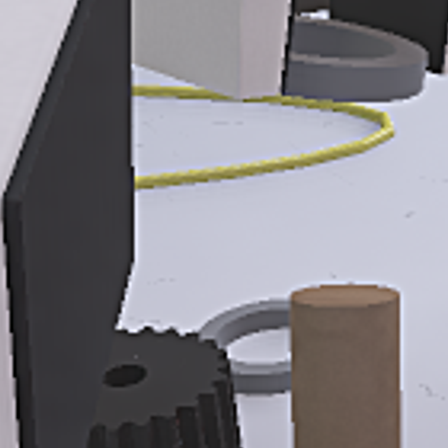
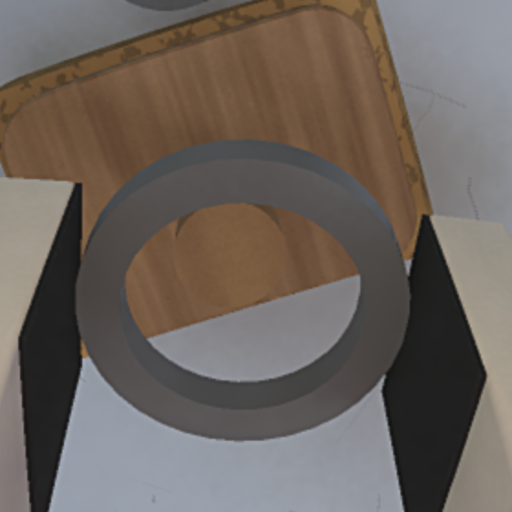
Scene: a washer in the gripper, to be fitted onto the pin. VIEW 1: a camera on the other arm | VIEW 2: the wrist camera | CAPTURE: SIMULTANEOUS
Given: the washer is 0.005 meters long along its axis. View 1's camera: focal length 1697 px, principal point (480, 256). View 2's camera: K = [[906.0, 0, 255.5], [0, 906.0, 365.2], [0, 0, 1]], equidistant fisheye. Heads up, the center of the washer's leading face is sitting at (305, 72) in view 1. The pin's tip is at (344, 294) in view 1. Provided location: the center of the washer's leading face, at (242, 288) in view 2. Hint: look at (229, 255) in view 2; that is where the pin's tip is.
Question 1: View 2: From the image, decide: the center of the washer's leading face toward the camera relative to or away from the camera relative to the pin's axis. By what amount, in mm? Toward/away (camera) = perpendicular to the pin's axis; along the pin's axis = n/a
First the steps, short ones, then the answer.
View 2: leading end at (242, 288), pin at (229, 255)
View 1: leading end at (305, 72), pin at (344, 294)
Let g be the gap along the axis, d the offset away from view 2's camera, and s the offset to the right in view 2
s ≈ 1.4 mm
In view 2 it looks 3.6 mm out along the axis: 0.31 g + 0.95 d - 0.02 s = 3.6
In view 1 it looks 33.2 mm out along the axis: 0.98 g - 0.11 d + 0.17 s = 33.2
Solving: g = 32.9 mm, d = -6.9 mm
=> 6.9 mm toward

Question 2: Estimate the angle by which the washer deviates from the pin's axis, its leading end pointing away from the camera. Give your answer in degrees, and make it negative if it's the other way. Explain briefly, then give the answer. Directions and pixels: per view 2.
If it were straight, the washer would be seen about 20° from end-on
It's seen about 31° from end-on
Its back end leans 31 - 20 = 11° away from the camera, so its leading end points toward the camera
=> -11

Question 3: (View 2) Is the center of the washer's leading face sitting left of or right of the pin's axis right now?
Right

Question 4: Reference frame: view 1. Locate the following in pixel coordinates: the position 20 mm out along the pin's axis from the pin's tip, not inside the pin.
(342, 162)

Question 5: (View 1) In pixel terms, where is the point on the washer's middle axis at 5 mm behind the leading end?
(309, 39)

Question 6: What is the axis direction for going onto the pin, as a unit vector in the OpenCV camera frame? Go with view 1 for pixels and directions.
[0.00, 0.98, 0.18]

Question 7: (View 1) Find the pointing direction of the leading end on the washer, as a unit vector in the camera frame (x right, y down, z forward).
[-0.15, 0.94, 0.30]

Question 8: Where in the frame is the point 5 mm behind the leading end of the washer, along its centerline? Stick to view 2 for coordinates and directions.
(242, 312)

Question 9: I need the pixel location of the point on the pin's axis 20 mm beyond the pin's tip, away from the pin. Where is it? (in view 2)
(231, 305)

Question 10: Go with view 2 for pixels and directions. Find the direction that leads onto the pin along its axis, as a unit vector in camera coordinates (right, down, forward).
[-0.04, -0.43, 0.90]

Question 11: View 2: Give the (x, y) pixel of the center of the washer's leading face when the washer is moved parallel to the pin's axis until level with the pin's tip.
(236, 208)

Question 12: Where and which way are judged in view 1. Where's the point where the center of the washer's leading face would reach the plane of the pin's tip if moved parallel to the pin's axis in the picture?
(310, 288)

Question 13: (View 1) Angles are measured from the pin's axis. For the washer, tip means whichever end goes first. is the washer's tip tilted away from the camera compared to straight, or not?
yes

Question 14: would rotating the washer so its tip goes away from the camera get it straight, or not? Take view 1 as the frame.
no
